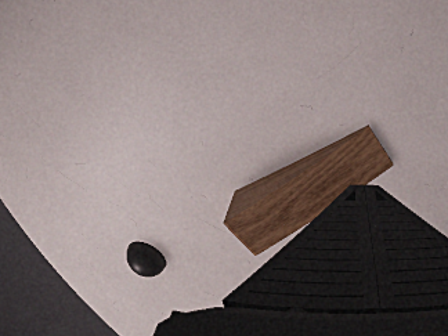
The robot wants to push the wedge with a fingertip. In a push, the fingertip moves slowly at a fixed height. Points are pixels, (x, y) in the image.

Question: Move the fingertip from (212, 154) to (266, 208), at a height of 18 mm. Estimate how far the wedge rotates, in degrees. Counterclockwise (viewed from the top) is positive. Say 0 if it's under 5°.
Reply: 20
